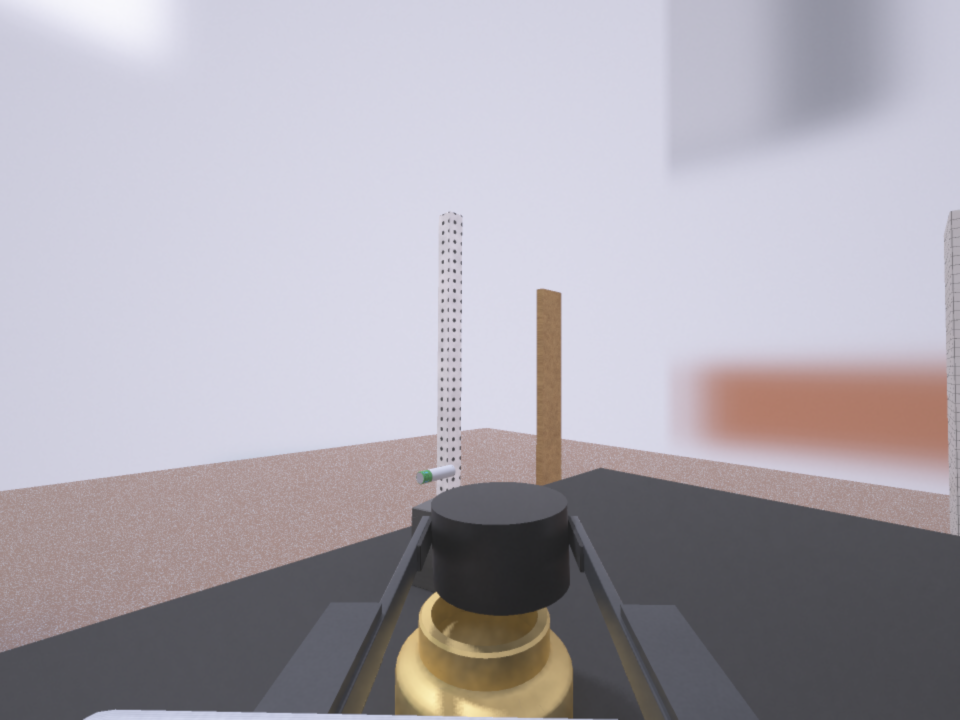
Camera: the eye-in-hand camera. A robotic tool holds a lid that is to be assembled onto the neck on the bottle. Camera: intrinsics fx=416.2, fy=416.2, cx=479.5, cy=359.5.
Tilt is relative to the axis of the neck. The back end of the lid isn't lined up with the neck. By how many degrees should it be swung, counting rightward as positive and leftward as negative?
+2°
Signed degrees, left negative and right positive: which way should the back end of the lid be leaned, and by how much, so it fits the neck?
+2°
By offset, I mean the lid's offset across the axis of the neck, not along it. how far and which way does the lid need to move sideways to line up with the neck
6.6 mm left
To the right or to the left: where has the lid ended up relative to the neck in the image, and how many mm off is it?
To the right, 6.6 mm
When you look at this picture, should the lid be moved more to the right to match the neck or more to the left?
left
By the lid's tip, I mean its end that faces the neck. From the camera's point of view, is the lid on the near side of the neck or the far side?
The far side.
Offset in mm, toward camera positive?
-5.6 mm
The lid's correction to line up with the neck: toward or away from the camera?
Toward
